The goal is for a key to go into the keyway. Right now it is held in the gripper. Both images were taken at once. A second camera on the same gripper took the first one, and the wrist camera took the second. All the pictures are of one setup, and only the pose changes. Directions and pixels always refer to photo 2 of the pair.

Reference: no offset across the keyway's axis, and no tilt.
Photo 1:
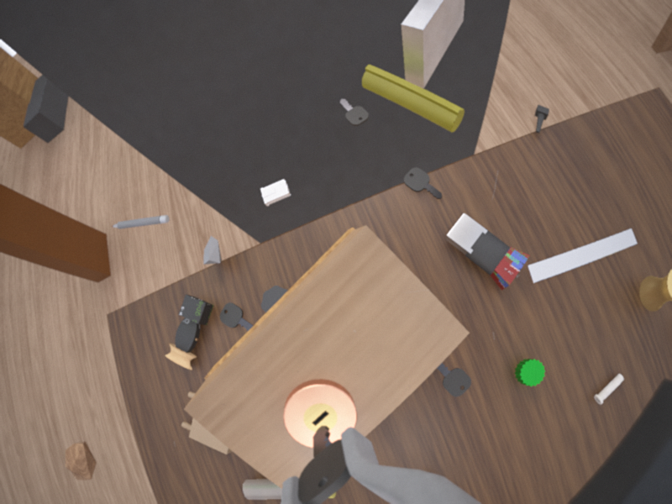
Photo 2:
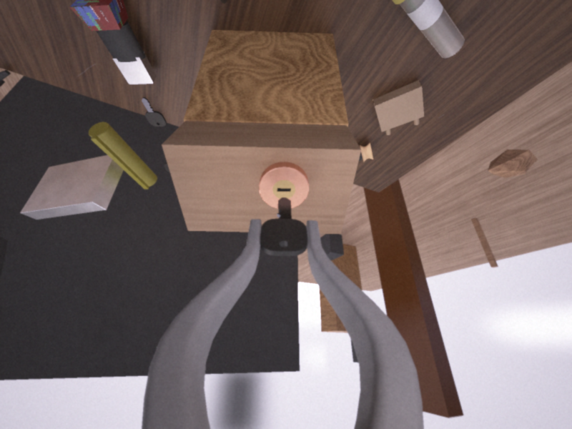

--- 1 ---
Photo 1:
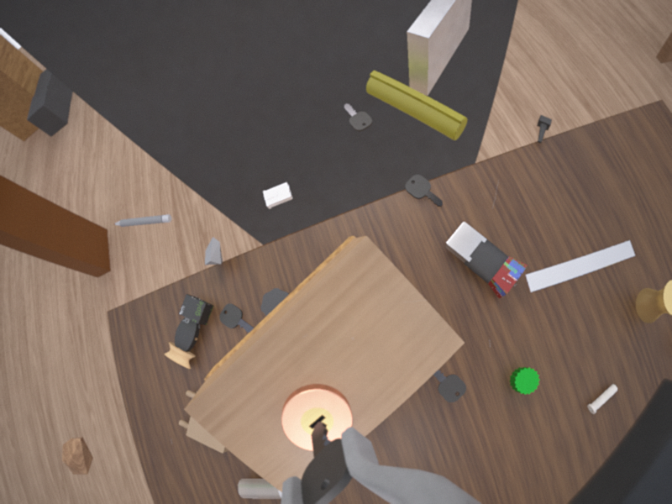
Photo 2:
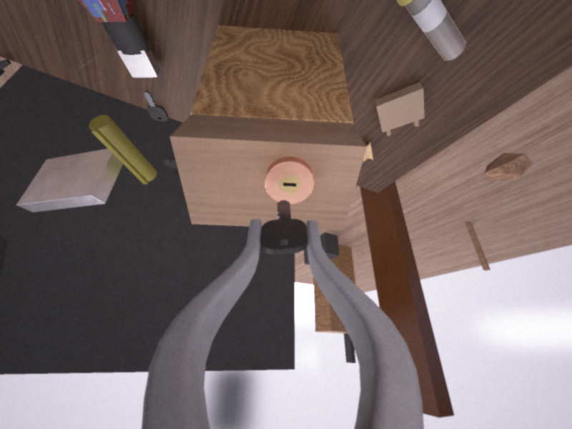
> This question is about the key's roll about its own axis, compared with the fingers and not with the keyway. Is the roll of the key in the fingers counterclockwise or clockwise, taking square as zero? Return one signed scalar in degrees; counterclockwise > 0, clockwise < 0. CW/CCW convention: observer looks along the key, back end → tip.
+5.3
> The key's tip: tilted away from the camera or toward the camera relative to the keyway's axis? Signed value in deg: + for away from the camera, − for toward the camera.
+4.4
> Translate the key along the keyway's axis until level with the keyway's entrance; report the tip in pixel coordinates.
(283, 189)
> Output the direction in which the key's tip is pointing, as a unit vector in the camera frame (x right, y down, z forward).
[-0.01, -0.56, 0.83]
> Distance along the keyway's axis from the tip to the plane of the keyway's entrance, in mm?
13 mm
